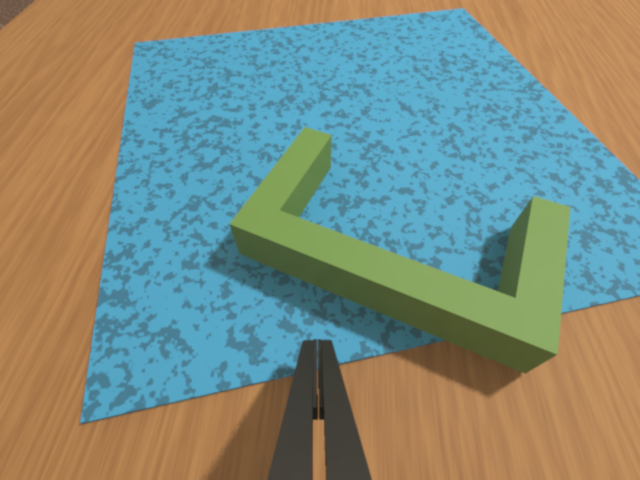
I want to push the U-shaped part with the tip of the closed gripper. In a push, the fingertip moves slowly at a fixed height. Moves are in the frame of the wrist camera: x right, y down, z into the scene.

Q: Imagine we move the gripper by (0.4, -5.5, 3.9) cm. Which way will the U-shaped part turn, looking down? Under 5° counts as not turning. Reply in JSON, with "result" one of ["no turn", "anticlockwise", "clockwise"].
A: {"result": "clockwise"}
